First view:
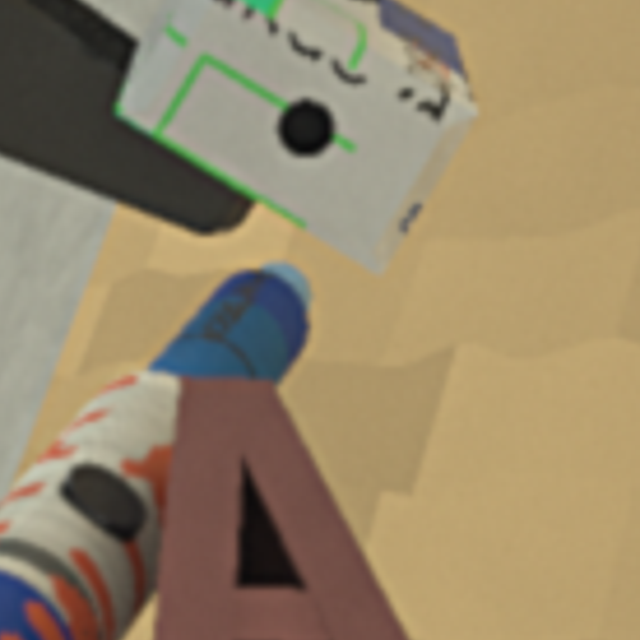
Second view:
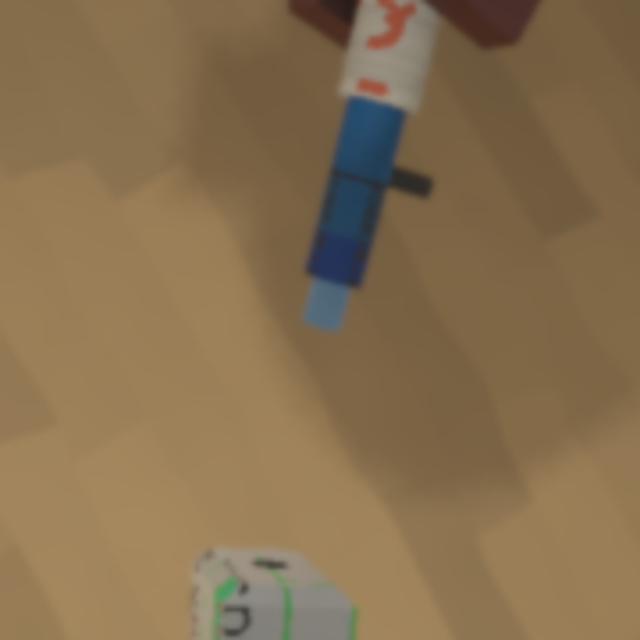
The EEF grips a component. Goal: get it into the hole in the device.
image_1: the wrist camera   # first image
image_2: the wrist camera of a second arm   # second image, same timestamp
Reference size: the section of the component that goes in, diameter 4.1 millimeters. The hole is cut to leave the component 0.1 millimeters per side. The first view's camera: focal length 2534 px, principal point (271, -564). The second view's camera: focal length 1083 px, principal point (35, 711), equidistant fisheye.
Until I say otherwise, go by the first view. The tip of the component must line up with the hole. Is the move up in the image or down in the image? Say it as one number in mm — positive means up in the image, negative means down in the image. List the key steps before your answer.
Tip at (281, 293), hole at (306, 128)
Gap along the axis ≈ 26.4 mm
Pushed straight in, it lands at (285, 187)
Its miss has a component of 59.2 px down in the image
Scale that way ≈ 13.95 px/mm
Offset = 59.2 / 13.95 = 4.2 mm
=> 4.2

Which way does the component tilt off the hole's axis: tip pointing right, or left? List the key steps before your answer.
Tip at (281, 293)
30 mm back along its center line: (125, 489)
If it were straight, that would be at (273, 466)
The difference has a component of 149.1 px left
At about 19.79 px/mm, that's 149.1 / 19.79 = 7.5 mm
Its rear end leans asin(7.5 / 30) = 14° that way, so its tip points right
=> right

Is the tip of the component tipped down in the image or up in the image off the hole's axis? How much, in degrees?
up, 3°
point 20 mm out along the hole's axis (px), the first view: (305, 198)
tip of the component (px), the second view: (320, 325)
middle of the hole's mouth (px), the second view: (270, 564)
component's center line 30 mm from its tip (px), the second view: (387, 60)
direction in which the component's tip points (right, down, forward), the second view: [-0.19, 0.85, 0.50]
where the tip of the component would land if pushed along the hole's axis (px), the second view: (306, 564)

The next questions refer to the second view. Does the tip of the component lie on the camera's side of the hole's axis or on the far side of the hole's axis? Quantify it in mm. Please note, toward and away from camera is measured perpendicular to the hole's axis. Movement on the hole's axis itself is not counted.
far side, 1.9 mm

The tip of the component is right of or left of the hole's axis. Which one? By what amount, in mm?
right, 4.1 mm

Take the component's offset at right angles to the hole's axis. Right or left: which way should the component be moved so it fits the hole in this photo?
left
